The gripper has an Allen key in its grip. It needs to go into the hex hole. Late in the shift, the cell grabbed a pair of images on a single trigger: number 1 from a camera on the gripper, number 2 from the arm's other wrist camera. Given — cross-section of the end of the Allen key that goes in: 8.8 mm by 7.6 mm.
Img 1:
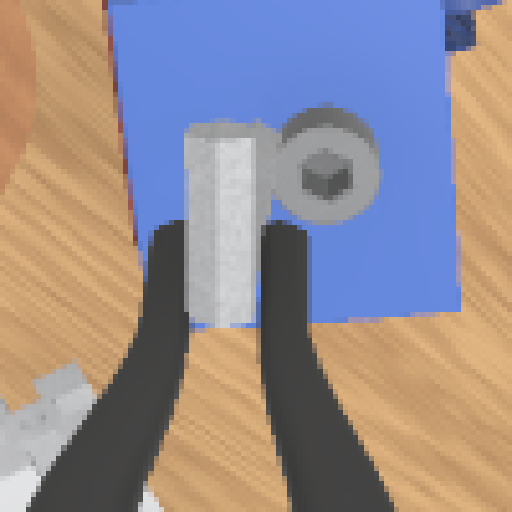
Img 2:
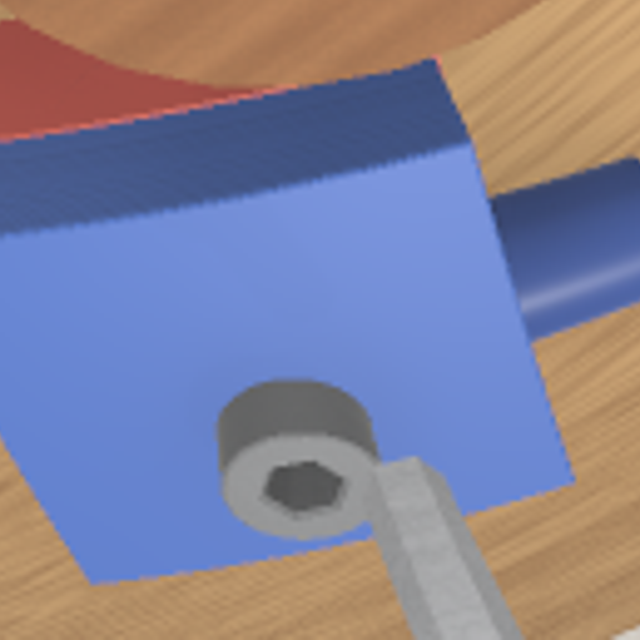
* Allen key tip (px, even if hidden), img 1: [256, 144]
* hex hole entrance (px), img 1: [325, 177]
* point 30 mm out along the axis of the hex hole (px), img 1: [325, 256]
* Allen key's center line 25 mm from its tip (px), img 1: [243, 198]
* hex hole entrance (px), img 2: [304, 490]
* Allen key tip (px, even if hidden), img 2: [400, 482]
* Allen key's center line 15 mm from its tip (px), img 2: [441, 579]
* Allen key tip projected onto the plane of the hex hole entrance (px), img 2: [380, 410]
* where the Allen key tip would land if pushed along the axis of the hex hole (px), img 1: [260, 117]
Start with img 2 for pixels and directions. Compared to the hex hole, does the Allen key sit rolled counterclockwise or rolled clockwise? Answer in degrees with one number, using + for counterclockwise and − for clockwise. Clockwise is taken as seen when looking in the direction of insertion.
-5
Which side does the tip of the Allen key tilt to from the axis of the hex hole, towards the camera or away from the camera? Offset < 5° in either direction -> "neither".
neither
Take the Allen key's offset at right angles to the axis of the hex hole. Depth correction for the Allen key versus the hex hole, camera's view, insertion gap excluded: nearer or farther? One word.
farther
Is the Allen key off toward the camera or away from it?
toward
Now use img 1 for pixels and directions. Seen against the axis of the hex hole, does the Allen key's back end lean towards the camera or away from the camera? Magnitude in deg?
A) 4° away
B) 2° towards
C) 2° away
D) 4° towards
D
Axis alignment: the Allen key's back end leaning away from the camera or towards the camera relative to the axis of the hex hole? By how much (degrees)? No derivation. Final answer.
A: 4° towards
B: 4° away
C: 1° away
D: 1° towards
A
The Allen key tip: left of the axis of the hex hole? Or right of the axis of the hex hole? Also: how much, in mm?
11.6 mm left
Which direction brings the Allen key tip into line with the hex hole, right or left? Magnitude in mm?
11.6 mm right
